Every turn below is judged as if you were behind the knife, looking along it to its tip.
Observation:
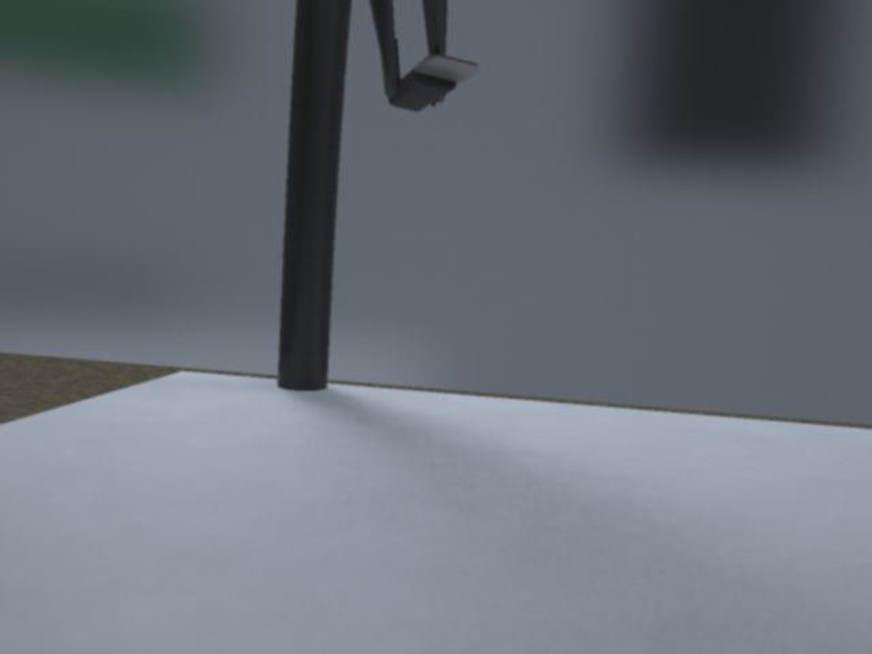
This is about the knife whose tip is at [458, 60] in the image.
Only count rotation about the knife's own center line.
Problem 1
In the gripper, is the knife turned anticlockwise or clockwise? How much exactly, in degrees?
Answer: anticlockwise, 7°
